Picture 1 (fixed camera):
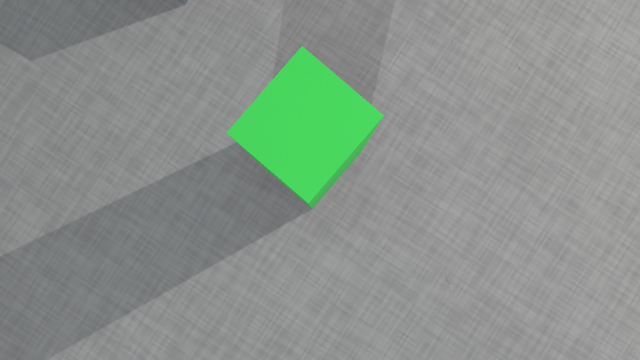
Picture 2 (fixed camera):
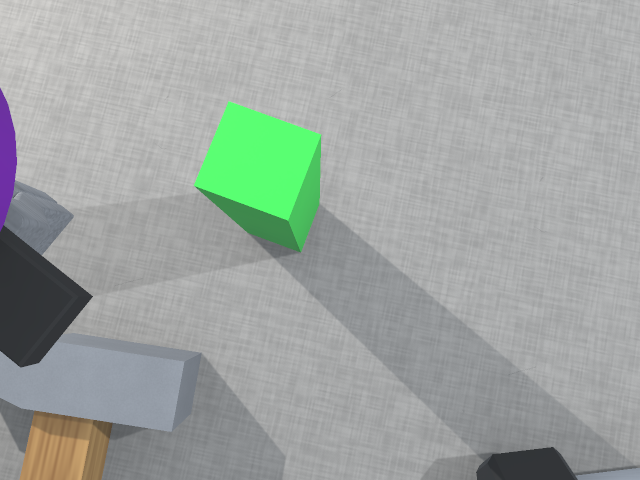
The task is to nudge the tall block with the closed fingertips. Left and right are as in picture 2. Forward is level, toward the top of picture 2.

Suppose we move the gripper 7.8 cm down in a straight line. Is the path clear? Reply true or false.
true
